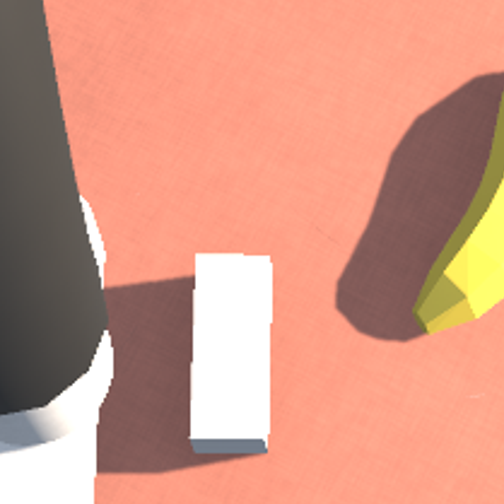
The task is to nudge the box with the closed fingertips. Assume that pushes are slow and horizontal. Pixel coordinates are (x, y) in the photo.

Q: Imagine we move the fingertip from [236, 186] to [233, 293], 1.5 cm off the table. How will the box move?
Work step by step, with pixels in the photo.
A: In the photo, it goes mostly down.
The center of mass is at [231, 354].
The push's line passes through the center of mass.
Pushing down, through the center of mass, slides it with almost no turn.
Answer: It slides along with almost no turn.
